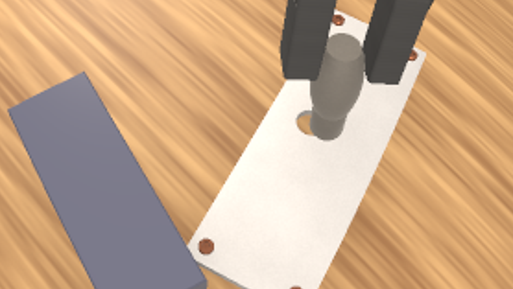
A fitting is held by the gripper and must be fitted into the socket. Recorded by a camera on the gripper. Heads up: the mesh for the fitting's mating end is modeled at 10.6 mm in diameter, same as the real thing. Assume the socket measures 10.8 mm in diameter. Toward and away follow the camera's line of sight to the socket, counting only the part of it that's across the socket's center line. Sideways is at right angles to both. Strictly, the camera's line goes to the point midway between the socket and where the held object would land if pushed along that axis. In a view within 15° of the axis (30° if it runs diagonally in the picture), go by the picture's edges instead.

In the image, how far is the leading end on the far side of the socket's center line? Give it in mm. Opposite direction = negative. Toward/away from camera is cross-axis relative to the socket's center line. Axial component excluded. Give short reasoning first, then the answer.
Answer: Leading end at (325, 128), socket at (311, 122)
Gap along the axis ≈ 23.9 mm
Pushed straight in, it lands at (312, 162)
Its miss has a component of 37.5 px towards the camera
Scale that way ≈ 2.43 px/mm
Offset = 37.5 / 2.43 = 15.4 mm
Answer: -15.4
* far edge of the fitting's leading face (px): (329, 116)
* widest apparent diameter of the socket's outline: 30 px
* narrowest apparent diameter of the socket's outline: 25 px
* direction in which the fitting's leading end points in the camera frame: [0.09, 0.33, 0.94]
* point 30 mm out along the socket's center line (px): (327, 74)
